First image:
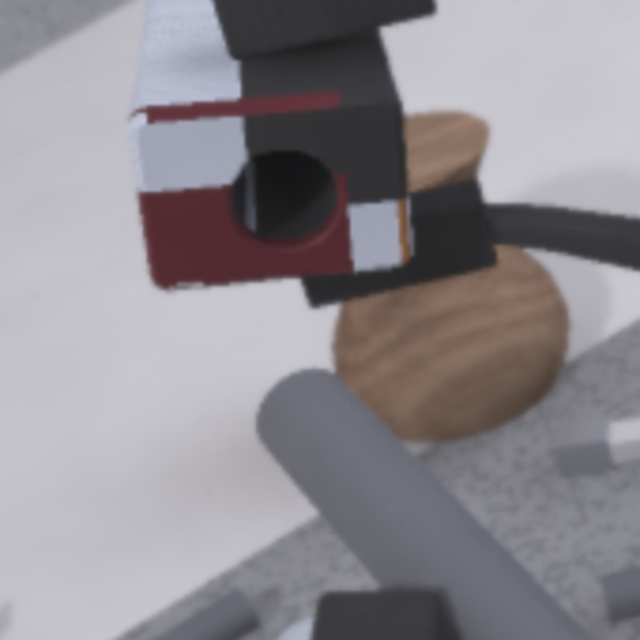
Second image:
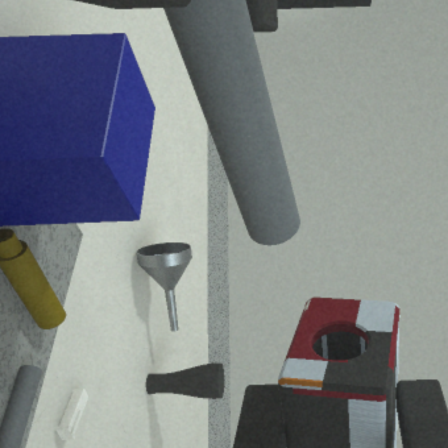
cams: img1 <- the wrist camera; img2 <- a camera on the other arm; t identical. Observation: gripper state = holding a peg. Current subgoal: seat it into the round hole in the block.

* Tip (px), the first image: (302, 412)
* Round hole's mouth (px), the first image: (285, 201)
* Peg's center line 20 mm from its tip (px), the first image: (390, 510)
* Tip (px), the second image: (273, 224)
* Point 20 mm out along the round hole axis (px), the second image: (335, 261)
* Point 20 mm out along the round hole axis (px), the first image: (292, 278)
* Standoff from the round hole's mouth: 28 mm
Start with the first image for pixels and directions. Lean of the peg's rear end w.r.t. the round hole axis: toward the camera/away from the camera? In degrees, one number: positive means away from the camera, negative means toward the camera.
0
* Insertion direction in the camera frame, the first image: [-0.20, -0.44, 0.88]
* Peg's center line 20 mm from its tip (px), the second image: (248, 144)
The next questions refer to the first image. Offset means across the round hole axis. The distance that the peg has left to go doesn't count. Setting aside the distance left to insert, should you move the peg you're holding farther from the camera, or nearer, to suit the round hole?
Nearer
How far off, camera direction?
12 mm too far from the camera.
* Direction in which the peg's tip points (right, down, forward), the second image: [0.13, 0.60, 0.79]
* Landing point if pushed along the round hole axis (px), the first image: (292, 291)
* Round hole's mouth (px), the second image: (339, 339)
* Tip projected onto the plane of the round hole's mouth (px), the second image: (286, 334)
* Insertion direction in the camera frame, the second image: [0.05, 0.85, 0.52]
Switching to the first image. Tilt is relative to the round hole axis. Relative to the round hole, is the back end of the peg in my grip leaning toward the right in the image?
Yes
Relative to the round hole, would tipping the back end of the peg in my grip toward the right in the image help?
No
